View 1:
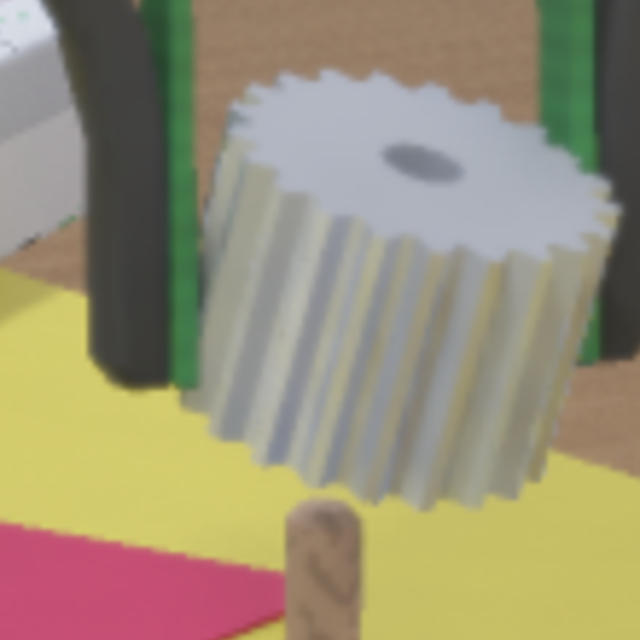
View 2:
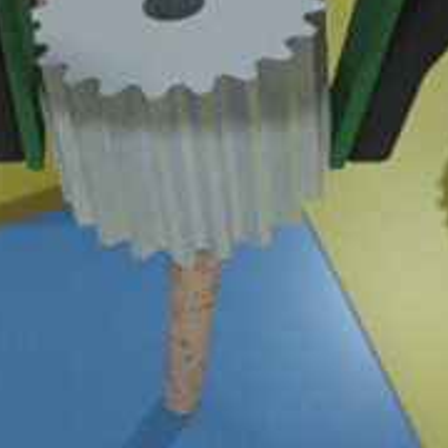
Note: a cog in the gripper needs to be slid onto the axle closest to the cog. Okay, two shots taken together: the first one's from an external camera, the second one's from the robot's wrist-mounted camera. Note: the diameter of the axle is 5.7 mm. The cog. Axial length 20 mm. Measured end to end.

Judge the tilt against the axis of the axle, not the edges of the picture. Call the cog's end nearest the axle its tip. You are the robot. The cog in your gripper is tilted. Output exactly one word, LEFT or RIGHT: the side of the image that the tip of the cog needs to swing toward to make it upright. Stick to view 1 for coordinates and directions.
RIGHT
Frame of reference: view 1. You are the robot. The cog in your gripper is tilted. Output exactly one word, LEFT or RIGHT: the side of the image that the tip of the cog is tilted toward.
LEFT
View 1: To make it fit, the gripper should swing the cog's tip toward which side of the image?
Right
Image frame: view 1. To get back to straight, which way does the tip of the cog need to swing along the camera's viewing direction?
Toward the camera
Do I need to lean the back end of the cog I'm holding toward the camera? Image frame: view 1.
No.
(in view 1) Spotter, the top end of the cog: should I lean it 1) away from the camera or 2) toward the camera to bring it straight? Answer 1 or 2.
1
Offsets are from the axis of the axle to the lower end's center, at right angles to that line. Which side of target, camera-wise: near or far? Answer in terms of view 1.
Near.
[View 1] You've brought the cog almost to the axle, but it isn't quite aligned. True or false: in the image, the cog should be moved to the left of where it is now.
True
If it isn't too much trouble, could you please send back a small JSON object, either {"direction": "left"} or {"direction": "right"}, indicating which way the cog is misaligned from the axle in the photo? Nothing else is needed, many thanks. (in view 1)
{"direction": "right"}
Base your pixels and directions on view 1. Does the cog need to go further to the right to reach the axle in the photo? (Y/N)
N
